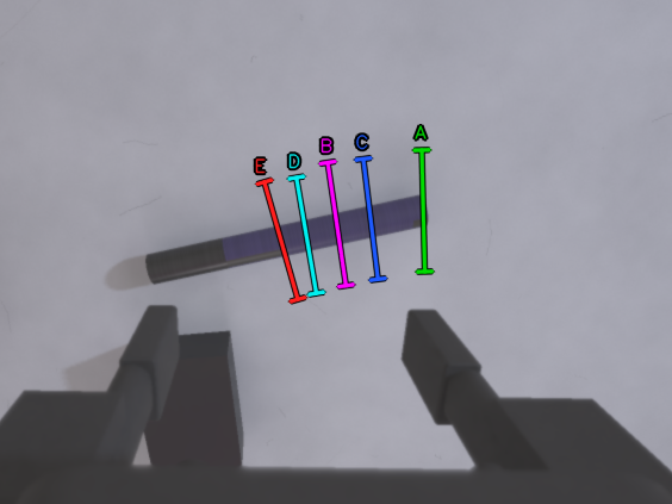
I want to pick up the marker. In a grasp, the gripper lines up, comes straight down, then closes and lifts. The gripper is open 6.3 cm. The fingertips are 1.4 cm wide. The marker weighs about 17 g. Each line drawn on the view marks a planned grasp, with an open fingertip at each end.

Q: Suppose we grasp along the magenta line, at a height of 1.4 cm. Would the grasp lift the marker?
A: No.
